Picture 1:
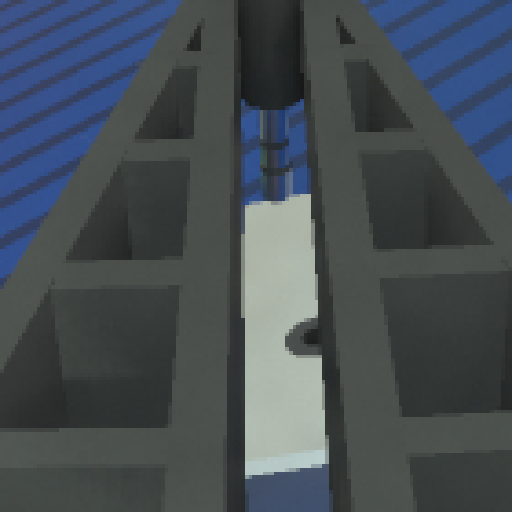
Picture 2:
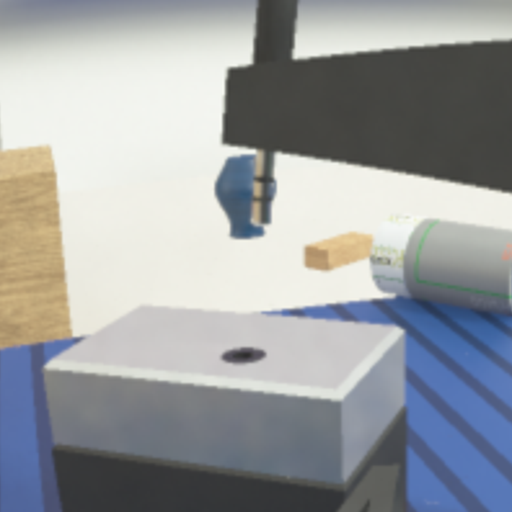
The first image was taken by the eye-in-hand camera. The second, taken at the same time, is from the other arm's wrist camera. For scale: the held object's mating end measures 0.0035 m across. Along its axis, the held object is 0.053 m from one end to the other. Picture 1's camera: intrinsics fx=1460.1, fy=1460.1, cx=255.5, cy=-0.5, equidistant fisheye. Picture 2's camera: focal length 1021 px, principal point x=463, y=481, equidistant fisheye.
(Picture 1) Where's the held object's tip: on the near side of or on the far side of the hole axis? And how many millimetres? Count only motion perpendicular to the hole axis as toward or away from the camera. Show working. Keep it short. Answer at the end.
Picture 1: tip at x=276, y=198, hole at x=316, y=336
Picture 2: tip at x=261, y=225, hole at x=243, y=355
Let g be the gap along the axis, d the offset away from picture 1's camera, and s the offset to the right in picture 1
s ≈ -0.2 mm
In picture 1 it looks 17.1 mm out along the axis: 0.8 g + 0.6 d = 17.1
In picture 2 it looks 4.3 mm across the axis (right is positive): -0.96 d + 0.29 s = 4.3
Solving: g = 24.8 mm, d = -4.5 mm
=> Near side, 4.5 mm
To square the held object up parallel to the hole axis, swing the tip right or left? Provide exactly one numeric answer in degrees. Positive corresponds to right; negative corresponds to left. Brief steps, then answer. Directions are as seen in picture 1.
Tip at x=276, y=198
20 mm back along its center line: x=270, y=48
If it were straight, that would be at x=236, y=51
The difference has a component of 33.9 px right
At about 8.89 px/mm, that's 33.9 / 8.89 = 3.8 mm
Its top leans asin(3.8 / 20) = 11° that way, so its tip points left
=> 11
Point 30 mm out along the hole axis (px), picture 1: x=263, y=142
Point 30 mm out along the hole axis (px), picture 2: x=235, y=196
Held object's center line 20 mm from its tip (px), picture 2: x=268, y=112
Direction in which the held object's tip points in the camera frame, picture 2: [-0.08, 0.96, 0.28]
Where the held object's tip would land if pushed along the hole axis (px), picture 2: x=266, y=356
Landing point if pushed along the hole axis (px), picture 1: x=320, y=357
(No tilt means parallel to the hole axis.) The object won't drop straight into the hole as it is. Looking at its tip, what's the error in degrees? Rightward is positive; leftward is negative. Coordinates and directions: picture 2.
-5°
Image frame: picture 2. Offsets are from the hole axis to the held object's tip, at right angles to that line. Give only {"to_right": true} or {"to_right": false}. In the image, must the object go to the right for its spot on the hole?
{"to_right": false}
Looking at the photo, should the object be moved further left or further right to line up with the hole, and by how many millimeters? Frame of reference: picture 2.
Further left, 4.3 mm
